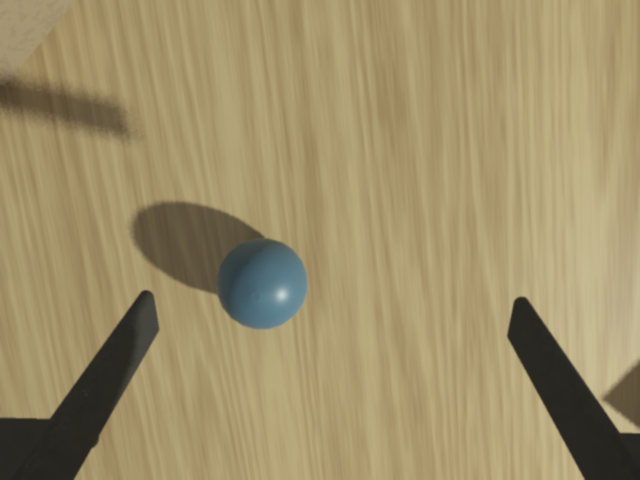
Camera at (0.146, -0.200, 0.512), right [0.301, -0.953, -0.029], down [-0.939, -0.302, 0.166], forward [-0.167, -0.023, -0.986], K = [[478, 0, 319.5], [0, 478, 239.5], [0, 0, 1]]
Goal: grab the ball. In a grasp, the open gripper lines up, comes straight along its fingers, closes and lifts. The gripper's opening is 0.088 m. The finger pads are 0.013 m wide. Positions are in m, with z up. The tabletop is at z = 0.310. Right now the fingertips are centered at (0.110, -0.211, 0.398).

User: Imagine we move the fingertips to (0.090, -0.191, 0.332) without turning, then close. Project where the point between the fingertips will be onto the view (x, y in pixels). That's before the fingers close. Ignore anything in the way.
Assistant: (269, 290)

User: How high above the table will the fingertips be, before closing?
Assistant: 0.022 m

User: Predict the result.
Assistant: It's held firmly, and lifts cleanly.

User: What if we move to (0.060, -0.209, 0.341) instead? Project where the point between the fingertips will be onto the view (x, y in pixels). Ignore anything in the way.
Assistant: (288, 383)
